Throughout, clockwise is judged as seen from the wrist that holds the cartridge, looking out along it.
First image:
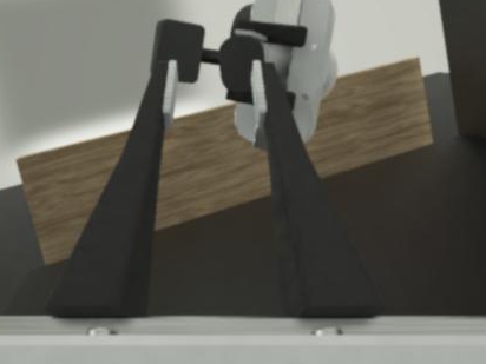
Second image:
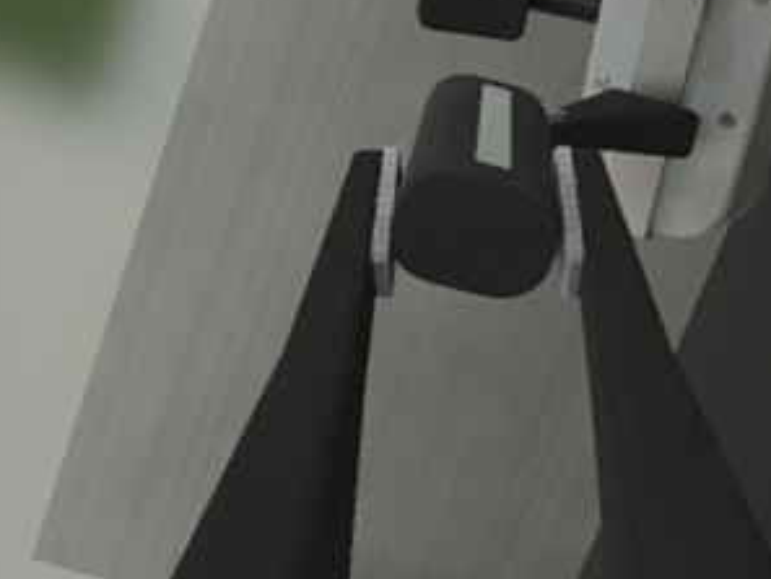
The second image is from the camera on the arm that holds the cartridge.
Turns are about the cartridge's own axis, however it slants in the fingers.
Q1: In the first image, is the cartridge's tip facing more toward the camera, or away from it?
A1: toward
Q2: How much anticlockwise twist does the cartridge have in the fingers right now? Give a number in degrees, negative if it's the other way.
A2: -15
